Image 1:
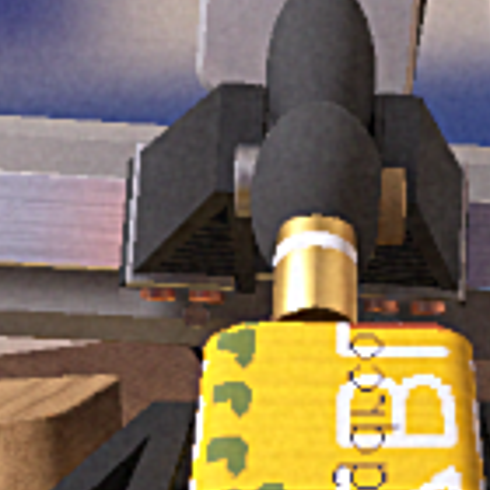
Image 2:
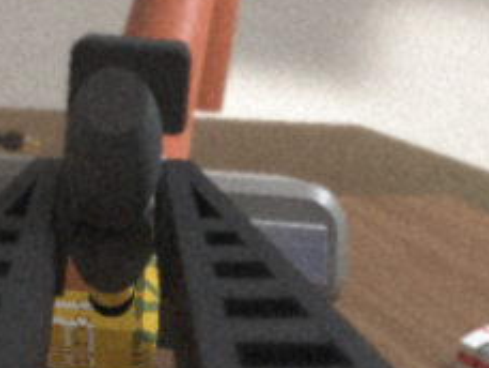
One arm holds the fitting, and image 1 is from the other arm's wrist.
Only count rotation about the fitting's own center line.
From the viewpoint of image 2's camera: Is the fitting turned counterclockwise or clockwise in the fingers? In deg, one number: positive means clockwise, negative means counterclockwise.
3
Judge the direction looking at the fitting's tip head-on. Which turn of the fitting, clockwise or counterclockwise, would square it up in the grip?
clockwise
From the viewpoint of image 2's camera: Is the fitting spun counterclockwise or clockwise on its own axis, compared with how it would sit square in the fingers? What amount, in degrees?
3 degrees clockwise
